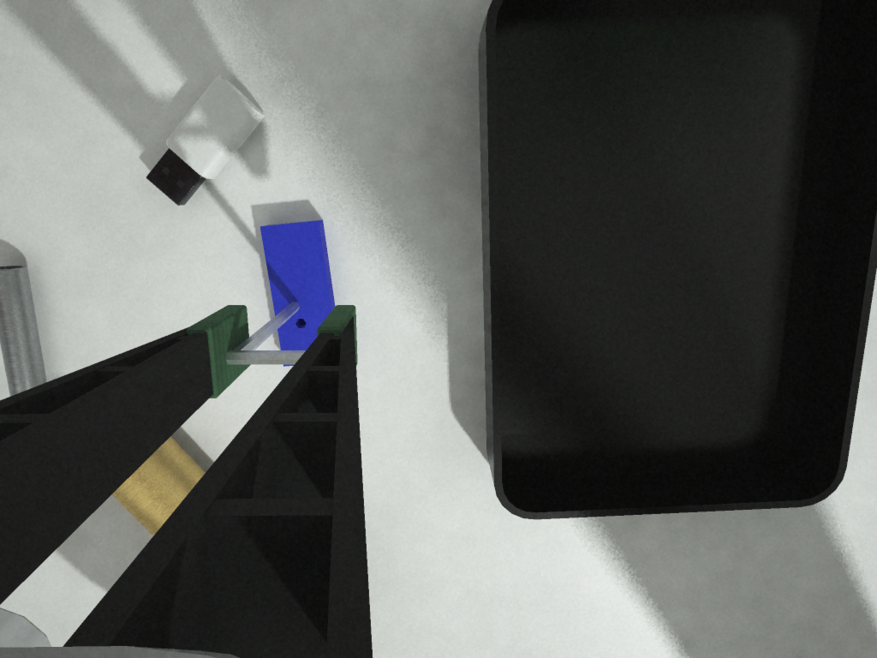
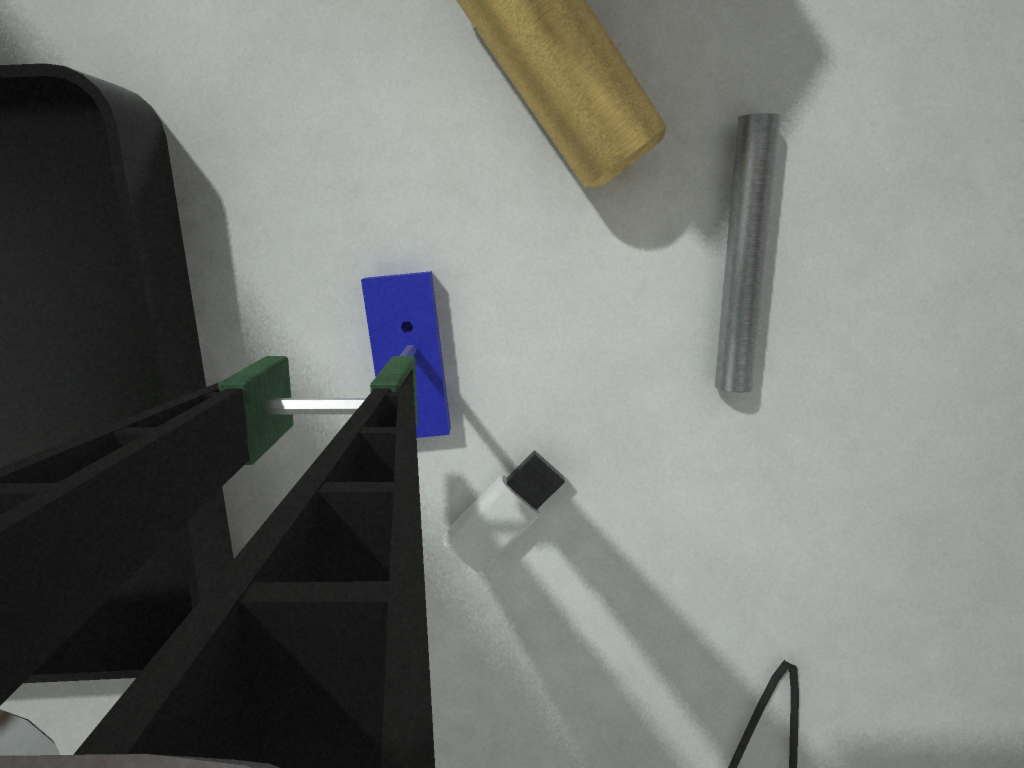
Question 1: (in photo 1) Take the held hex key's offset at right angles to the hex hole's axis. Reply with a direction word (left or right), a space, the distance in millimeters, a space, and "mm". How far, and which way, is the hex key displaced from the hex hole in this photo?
left 1.0 mm
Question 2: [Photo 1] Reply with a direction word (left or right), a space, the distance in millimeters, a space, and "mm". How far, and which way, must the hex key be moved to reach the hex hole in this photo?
right 1.0 mm
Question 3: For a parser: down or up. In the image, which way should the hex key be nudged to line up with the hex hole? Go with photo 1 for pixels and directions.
down
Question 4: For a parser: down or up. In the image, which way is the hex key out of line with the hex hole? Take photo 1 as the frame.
up
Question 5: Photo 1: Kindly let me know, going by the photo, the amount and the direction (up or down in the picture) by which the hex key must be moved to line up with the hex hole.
Down, 5.8 mm
